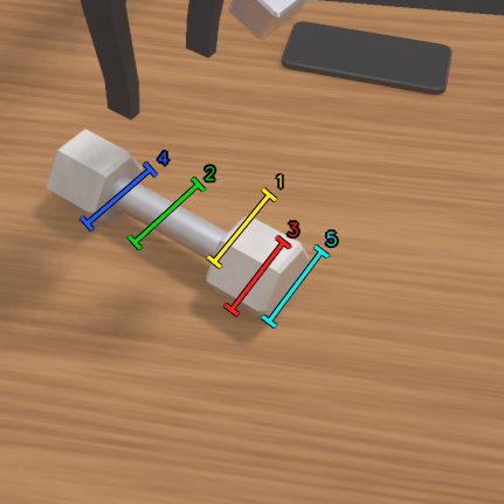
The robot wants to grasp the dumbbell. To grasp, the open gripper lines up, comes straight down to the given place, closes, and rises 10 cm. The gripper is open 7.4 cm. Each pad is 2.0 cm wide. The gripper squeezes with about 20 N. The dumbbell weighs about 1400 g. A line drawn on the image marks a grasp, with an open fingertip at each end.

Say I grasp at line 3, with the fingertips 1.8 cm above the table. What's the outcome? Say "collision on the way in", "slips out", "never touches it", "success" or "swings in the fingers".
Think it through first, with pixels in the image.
Open fingertips: (231, 309) and (283, 242)
Way in: clear.
The fingers overlap it by 3.5 cm from their tips.
Width at the pads: 6.2 cm
Once gripped, the pads press on it about 5° from head-on.
Weight: about 1400 g
Center of mass: (172, 221), 7.4 cm horizontally from the middle of where it's gripped
That's more twist than the pads can resist.
Answer: swings in the fingers
